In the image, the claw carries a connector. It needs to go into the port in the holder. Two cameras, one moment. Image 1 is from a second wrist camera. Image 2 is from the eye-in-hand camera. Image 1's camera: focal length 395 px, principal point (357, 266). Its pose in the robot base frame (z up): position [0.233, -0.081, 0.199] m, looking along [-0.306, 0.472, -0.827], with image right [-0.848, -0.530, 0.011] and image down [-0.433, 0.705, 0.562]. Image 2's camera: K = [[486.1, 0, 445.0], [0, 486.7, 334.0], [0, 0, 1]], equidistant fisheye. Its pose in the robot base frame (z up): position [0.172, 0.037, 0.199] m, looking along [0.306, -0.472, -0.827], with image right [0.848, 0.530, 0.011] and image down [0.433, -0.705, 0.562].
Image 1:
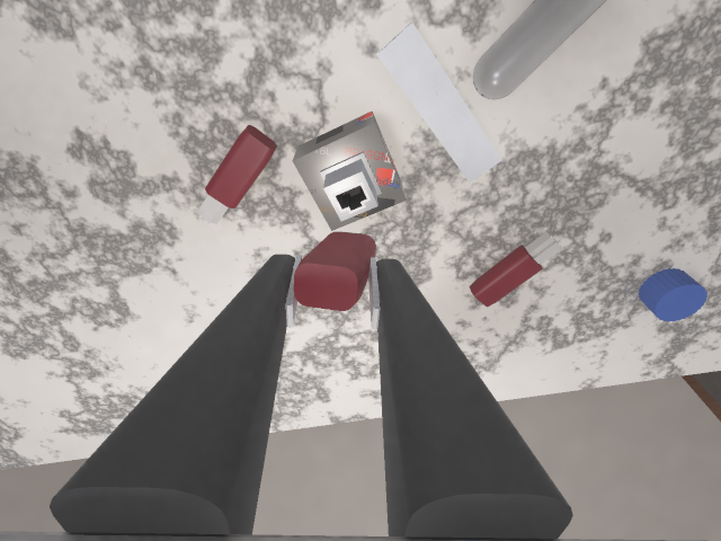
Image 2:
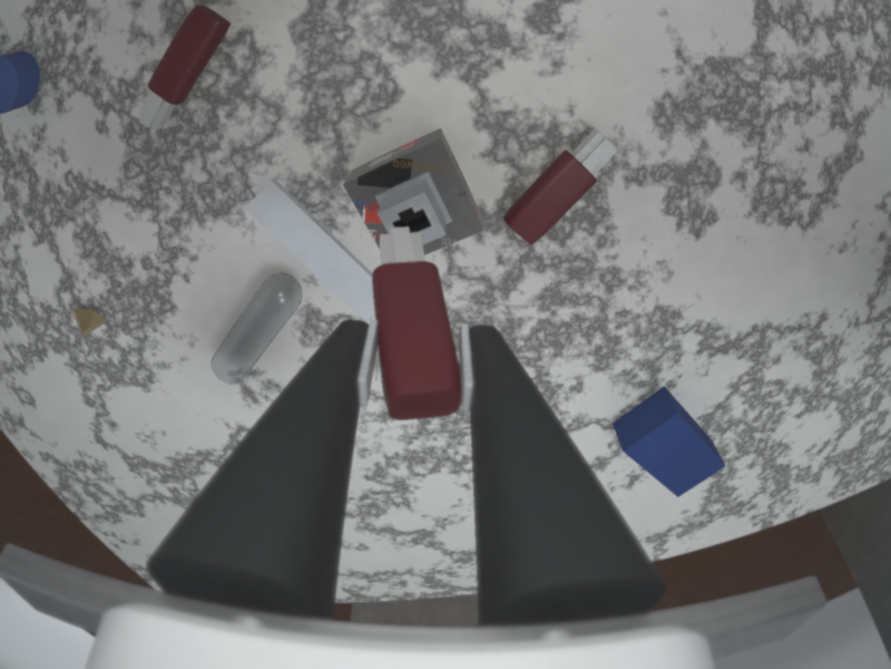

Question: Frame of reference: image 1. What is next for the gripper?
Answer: Tilt the connector's back end 9° to the right and 18° further from the camera, pivoting on its tip. Turn it 28° anticlockwise, as seen from its back end. Move the connector 2.1 mm to the left and 5.5 mm nearer to the camera. Then slide it straight in.
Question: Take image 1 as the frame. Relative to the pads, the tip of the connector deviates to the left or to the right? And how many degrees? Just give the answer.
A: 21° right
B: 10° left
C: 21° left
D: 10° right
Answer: D
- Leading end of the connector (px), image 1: (356, 241)
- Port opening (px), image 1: (351, 197)
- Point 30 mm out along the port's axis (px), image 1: (351, 231)
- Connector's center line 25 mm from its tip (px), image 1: (345, 257)
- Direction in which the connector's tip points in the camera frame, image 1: [0.14, -0.27, 0.95]
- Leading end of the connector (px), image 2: (399, 241)
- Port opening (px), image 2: (411, 224)
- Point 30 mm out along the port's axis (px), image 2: (406, 261)
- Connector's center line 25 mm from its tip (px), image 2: (409, 305)
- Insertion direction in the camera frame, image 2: [-0.01, -0.56, 0.83]
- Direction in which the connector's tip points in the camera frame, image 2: [-0.16, -0.78, 0.60]
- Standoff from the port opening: 28.1 mm
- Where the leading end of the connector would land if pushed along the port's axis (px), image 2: (405, 209)
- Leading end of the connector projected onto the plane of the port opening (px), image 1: (355, 209)
